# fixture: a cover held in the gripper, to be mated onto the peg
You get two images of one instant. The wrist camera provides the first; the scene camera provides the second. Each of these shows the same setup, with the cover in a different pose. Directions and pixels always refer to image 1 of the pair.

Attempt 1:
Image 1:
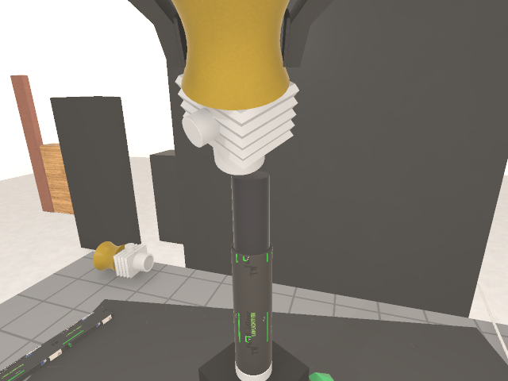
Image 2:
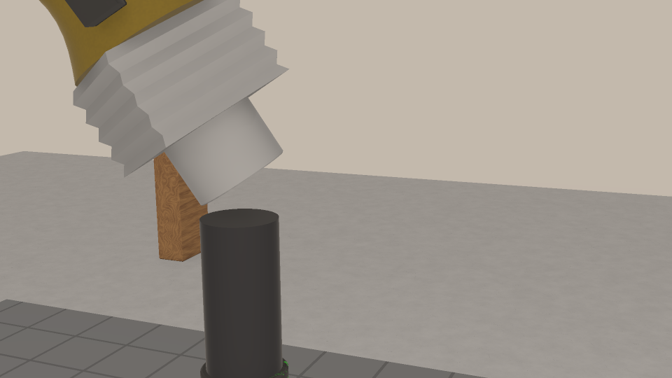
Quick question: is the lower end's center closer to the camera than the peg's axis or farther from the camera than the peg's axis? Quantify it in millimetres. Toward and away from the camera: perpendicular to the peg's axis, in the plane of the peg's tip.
Farther, 0.2 mm
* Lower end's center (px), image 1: (239, 157)
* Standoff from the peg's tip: 9.8 mm

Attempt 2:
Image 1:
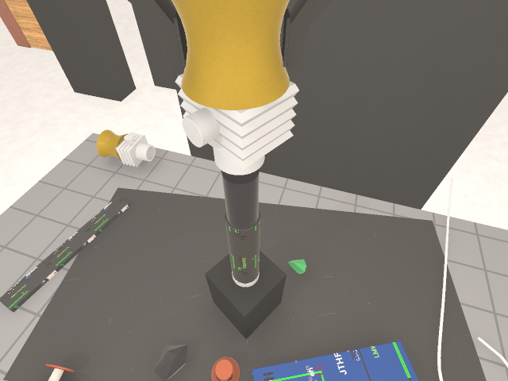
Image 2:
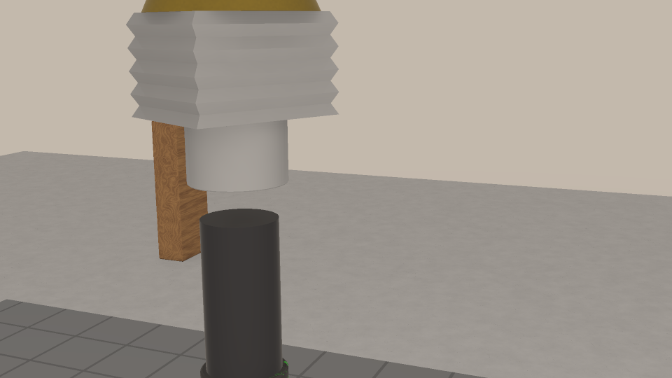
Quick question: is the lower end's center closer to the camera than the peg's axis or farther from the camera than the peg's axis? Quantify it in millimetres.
0.0 mm
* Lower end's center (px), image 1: (239, 157)
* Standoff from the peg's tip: 9.9 mm

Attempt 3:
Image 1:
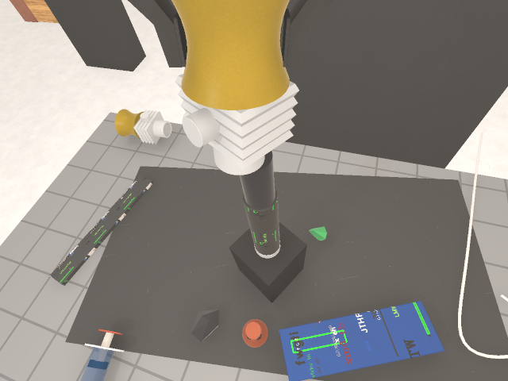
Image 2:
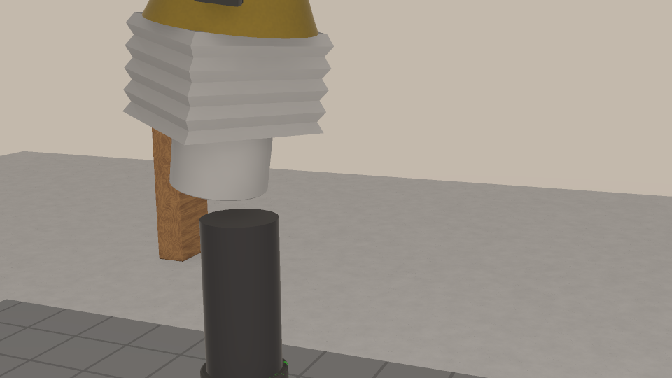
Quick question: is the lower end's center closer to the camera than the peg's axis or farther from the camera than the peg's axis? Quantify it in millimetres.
Closer, 5.8 mm
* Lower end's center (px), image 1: (239, 157)
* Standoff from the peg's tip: 7.7 mm
